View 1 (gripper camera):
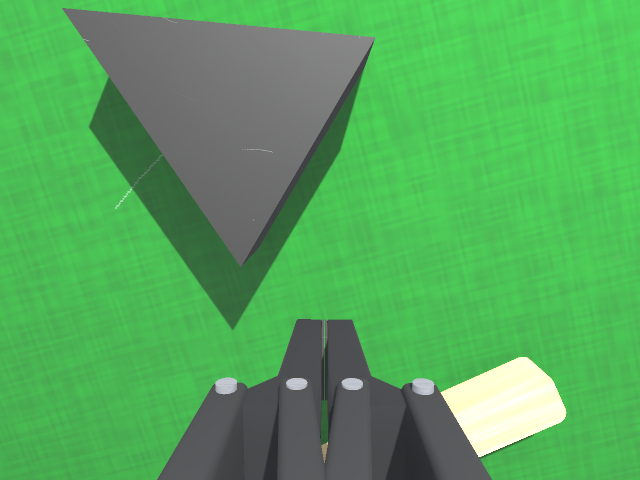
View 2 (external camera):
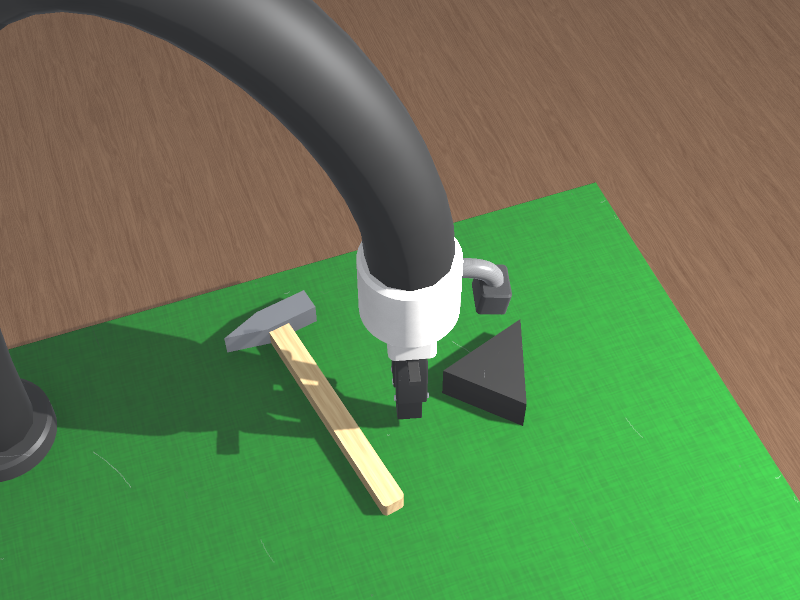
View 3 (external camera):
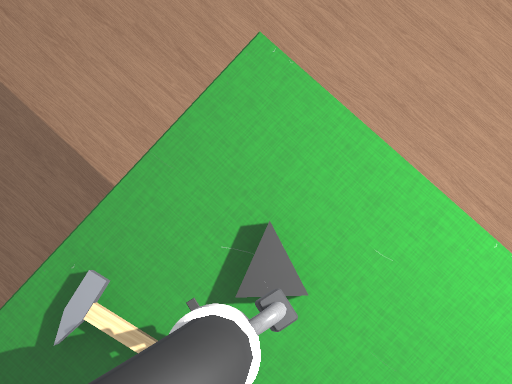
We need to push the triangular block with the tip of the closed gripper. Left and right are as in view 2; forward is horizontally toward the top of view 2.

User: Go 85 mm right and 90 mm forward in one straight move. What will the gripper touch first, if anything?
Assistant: The triangular block
